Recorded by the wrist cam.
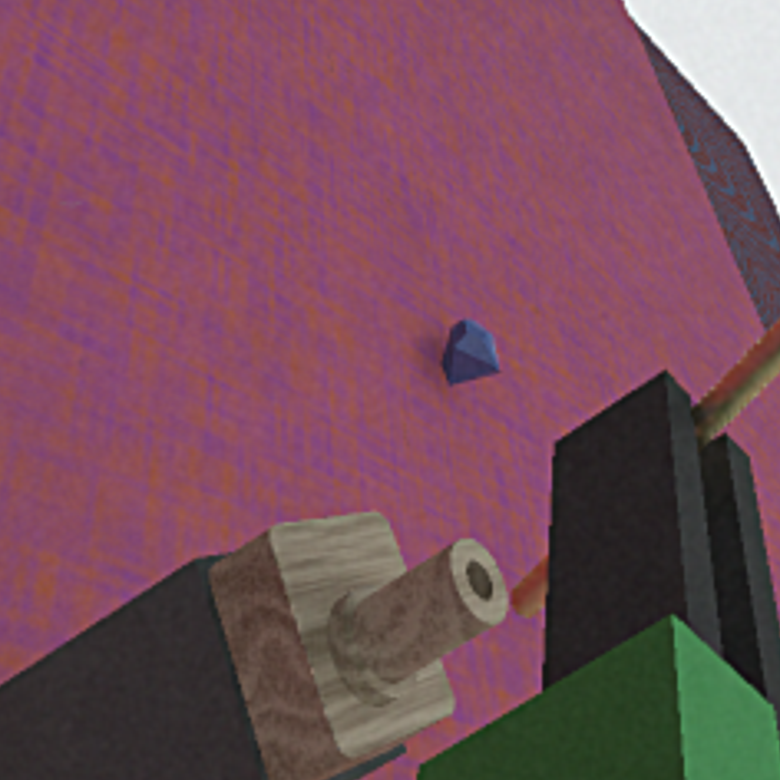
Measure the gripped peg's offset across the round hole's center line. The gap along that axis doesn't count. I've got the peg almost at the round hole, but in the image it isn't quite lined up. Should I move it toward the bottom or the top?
top

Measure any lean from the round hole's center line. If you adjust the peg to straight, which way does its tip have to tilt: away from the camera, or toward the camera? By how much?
Toward the camera, 8 degrees

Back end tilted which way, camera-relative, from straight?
Toward the camera.

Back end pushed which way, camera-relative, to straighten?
Away from the camera.

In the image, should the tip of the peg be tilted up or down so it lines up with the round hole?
up

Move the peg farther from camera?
Yes

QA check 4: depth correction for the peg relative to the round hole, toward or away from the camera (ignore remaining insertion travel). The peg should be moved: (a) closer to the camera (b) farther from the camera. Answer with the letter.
b

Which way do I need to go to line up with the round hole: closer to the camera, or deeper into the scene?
Deeper into the scene.
